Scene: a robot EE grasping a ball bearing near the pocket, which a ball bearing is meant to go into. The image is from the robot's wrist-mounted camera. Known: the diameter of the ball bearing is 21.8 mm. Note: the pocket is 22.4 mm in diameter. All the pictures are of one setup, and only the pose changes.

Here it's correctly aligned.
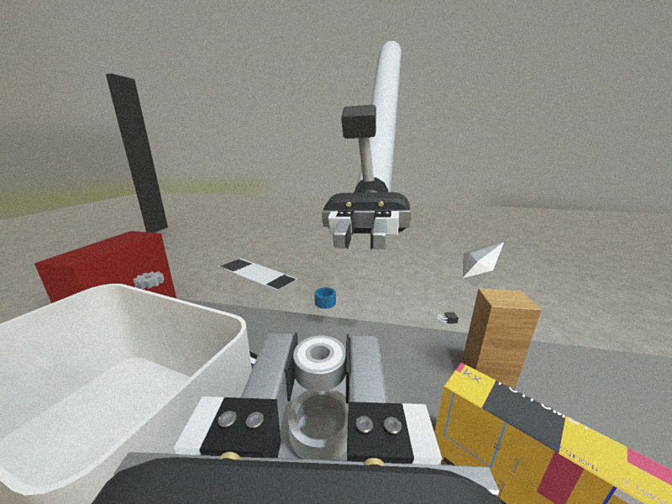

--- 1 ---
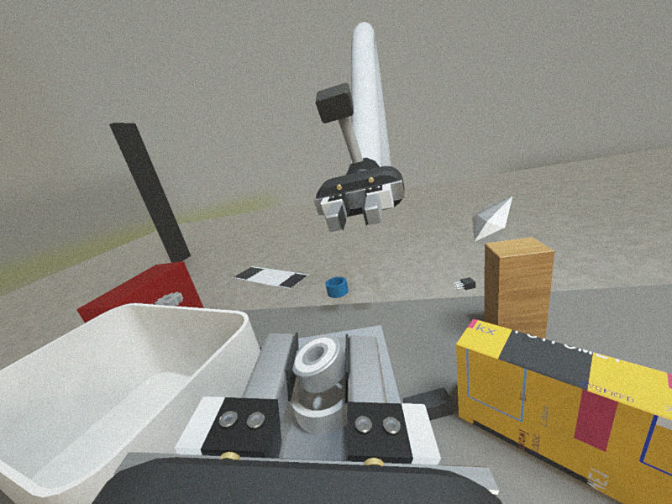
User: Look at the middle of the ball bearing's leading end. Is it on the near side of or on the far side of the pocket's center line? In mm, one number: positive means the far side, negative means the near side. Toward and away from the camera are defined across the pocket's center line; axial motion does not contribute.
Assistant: -3
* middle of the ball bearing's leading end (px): [324, 369]
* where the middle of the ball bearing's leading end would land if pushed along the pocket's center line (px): [329, 388]

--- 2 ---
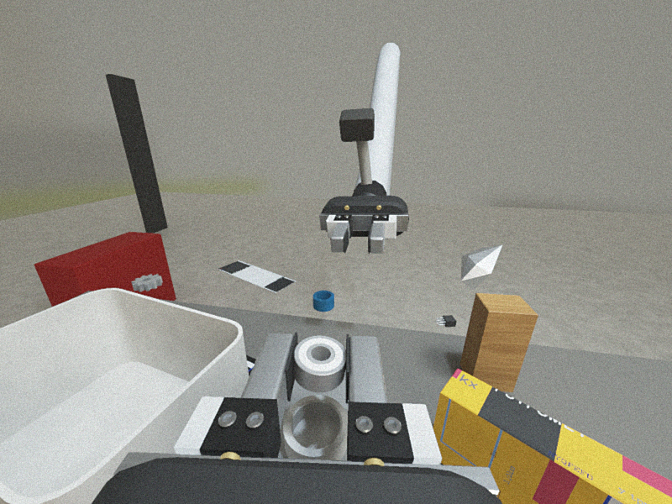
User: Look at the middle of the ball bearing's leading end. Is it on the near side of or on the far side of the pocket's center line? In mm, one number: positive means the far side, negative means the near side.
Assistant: 1
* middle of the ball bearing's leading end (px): [319, 370]
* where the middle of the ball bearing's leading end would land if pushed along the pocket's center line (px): [320, 419]
